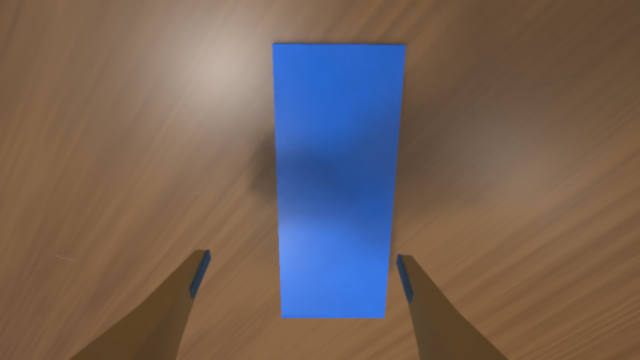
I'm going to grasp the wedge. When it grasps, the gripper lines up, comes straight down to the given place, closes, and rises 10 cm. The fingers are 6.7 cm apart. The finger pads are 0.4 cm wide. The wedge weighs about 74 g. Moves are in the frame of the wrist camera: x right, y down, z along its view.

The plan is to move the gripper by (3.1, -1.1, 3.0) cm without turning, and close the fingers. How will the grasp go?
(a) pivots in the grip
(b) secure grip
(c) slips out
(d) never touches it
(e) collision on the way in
e

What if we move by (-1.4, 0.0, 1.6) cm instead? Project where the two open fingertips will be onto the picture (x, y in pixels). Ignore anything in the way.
(189, 244) and (353, 248)

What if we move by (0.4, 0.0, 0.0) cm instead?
(222, 253) and (408, 258)

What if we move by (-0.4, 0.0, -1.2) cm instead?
(184, 262) and (391, 267)

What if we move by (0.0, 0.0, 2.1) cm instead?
(227, 242) and (384, 246)
